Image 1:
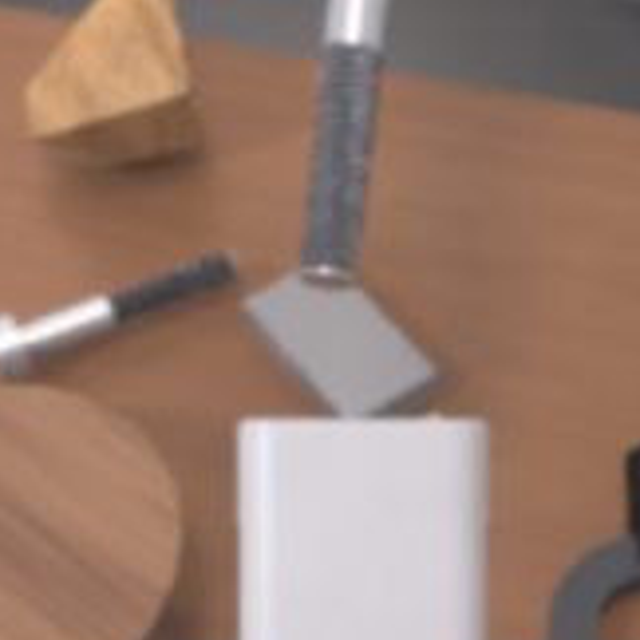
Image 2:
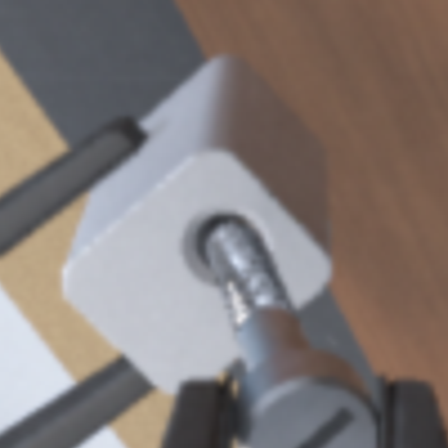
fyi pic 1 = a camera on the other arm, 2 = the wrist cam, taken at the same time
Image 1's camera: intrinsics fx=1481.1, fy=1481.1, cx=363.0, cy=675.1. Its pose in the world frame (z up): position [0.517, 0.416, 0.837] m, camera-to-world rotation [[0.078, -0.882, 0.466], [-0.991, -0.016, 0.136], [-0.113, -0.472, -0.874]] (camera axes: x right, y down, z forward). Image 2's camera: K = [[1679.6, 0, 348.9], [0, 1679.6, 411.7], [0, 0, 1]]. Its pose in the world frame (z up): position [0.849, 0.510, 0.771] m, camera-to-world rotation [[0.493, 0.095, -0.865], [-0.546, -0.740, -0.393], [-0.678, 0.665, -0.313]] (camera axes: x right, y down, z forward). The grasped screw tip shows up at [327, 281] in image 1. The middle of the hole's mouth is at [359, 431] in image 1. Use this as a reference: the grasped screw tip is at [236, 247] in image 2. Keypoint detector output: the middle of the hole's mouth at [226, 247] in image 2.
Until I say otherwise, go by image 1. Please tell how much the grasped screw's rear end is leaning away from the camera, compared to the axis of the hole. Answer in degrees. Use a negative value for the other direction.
8

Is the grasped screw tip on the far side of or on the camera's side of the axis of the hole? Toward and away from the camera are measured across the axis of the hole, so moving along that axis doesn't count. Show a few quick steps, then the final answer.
Image 1: tip at [327, 281], hole at [359, 431]
Image 2: tip at [236, 247], hole at [226, 247]
Let g be the gap along the axis, d the offset away from image 1's camera, and s the offset to the right in image 1
s ≈ -4.0 mm
In image 1 it looks 18.6 mm out along the axis: 1.0 g - 0.05 d = 18.6
In image 2 it looks -0.1 mm out along the axis: 0.37 g - 0.71 d + 0.6 s = -0.1
Solving: g = 18.9 mm, d = 6.6 mm
=> far side

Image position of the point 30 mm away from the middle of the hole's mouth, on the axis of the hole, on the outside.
[359, 179]

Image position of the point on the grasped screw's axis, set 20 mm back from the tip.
[345, 125]

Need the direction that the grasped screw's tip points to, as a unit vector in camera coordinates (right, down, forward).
[-0.11, 0.99, -0.02]

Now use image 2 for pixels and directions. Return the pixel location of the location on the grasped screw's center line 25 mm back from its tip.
[265, 322]

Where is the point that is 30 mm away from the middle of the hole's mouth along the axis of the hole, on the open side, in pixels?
[216, 333]

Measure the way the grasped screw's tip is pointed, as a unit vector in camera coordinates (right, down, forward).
[-0.20, -0.44, 0.87]

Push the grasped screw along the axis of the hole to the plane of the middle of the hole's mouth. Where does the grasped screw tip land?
[241, 198]

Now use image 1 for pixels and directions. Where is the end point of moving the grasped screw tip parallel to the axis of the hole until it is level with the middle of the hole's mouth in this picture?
[327, 433]

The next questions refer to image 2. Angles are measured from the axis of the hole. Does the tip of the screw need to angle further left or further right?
Further right

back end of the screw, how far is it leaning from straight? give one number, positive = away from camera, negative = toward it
-2°

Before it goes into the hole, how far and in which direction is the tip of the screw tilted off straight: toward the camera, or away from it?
2° away from the camera
